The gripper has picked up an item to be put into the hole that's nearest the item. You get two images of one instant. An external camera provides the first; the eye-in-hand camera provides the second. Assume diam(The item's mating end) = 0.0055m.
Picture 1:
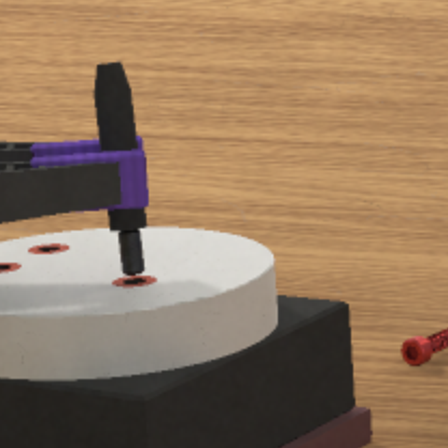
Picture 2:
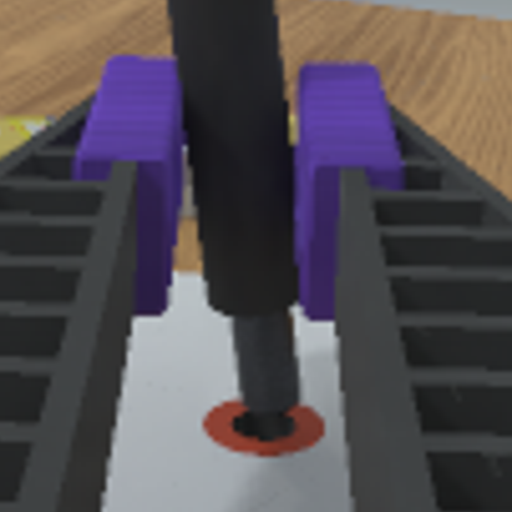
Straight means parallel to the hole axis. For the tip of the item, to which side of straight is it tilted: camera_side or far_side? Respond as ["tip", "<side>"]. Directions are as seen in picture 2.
["tip", "far_side"]

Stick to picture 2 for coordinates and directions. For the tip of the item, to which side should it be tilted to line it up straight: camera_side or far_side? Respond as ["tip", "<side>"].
["tip", "camera_side"]

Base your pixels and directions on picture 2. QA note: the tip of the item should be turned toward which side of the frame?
Left
